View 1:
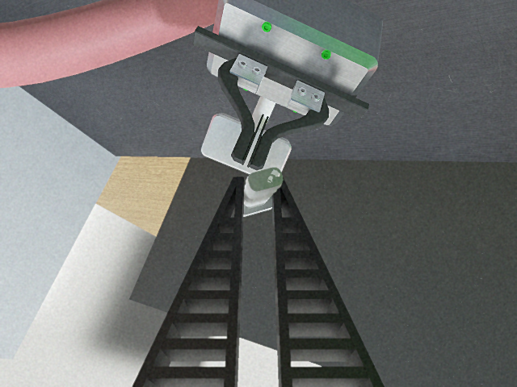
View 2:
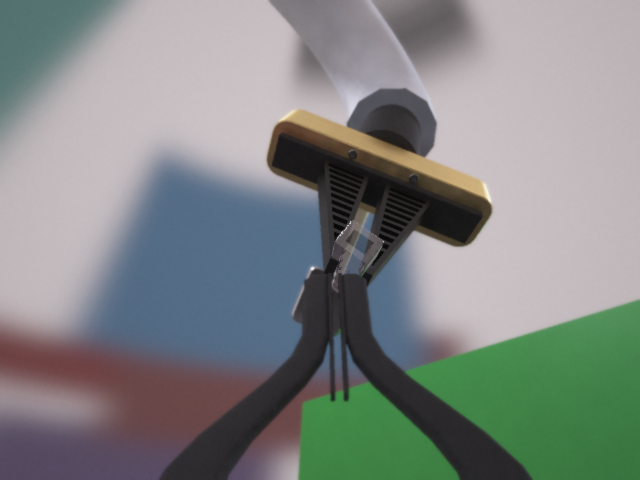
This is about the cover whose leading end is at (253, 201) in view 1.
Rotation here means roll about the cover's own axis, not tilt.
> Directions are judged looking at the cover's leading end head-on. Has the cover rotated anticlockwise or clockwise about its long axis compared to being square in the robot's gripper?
clockwise
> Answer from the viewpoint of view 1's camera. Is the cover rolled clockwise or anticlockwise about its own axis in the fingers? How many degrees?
16 degrees anticlockwise
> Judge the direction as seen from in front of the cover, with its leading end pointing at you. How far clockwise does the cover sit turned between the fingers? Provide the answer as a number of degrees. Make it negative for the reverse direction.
+16
